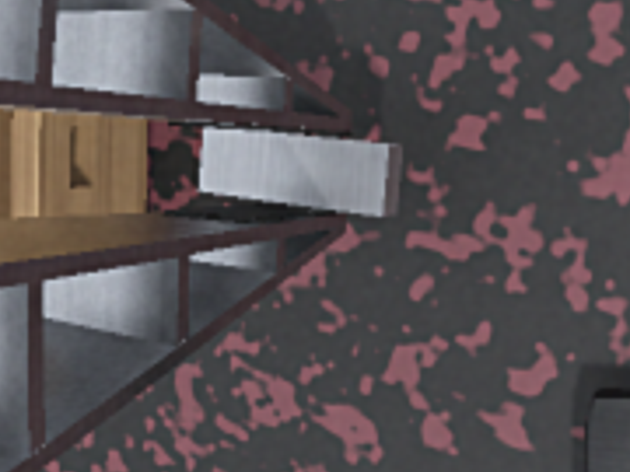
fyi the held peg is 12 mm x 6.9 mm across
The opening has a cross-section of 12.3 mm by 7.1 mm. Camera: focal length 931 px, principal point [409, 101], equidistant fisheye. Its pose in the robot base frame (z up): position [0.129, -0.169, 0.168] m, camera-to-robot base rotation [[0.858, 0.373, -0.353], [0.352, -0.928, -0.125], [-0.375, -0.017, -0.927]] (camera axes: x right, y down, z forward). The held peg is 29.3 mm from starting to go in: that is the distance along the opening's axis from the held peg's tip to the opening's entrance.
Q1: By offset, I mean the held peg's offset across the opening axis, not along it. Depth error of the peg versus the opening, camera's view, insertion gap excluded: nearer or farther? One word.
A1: farther

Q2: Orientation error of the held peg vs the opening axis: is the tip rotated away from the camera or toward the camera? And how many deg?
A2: toward, 2 degrees

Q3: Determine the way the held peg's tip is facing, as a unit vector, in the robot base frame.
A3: [-0.95, -0.30, 0.04]

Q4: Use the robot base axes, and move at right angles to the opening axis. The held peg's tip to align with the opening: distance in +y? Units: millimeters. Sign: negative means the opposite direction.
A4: -1.4

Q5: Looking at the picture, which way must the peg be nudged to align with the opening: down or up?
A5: Down

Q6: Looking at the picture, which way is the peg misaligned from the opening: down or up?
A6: Up

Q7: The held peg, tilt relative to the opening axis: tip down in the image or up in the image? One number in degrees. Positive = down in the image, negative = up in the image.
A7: -3

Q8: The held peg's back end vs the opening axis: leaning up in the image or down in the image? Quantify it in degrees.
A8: down, 3 degrees

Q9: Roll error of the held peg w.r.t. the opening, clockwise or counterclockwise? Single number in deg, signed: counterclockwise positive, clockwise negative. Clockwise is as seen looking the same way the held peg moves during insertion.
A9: -2
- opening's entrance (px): [82, 156]
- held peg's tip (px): [211, 157]
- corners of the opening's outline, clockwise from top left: [71, 125], [94, 125], [93, 186], [69, 188]
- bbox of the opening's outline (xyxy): [69, 125, 94, 188]
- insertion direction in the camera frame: [-0.93, -0.03, 0.37]
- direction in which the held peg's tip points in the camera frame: [-0.94, -0.08, 0.34]
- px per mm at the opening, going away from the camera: 3.3
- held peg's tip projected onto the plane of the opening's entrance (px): [92, 148]
